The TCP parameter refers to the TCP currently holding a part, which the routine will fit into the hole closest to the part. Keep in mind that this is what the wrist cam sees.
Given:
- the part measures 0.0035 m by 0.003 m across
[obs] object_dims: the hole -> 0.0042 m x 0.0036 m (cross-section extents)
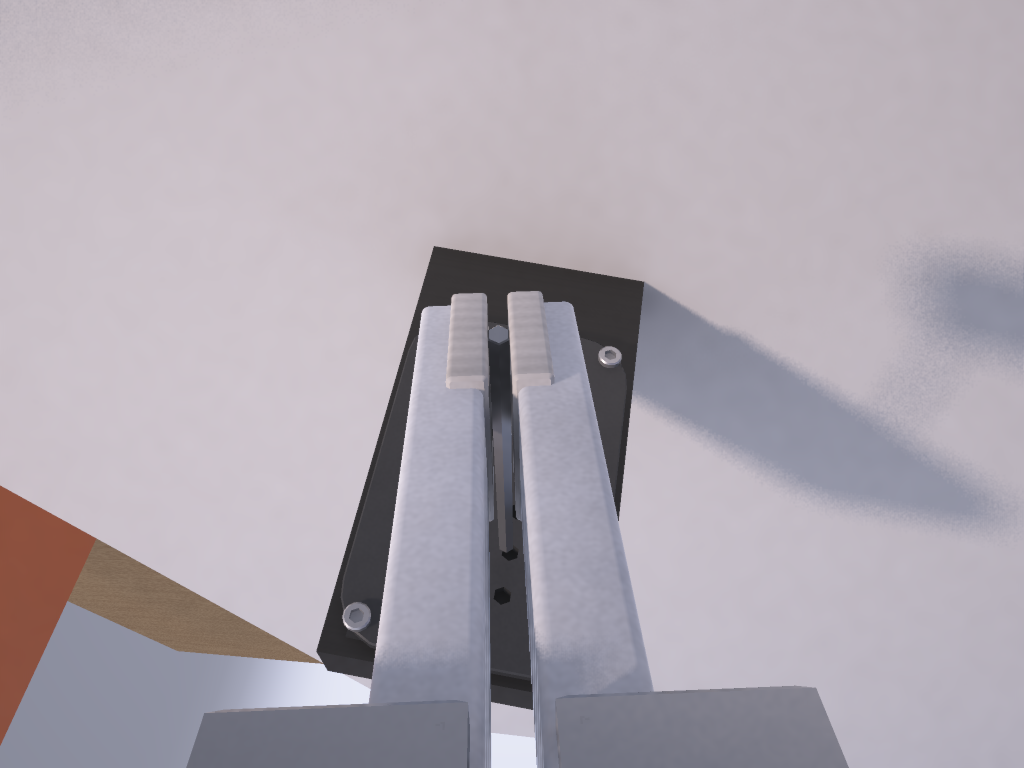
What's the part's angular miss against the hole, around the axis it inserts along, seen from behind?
12 degrees counterclockwise
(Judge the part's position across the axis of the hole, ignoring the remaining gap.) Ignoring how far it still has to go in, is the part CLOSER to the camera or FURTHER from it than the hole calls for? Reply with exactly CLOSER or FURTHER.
CLOSER
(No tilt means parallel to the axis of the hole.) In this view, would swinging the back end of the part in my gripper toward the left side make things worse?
Yes
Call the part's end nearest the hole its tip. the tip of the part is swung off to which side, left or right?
right
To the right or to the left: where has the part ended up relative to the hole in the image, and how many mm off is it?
To the left, 1.1 mm
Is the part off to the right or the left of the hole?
It's off to the left.
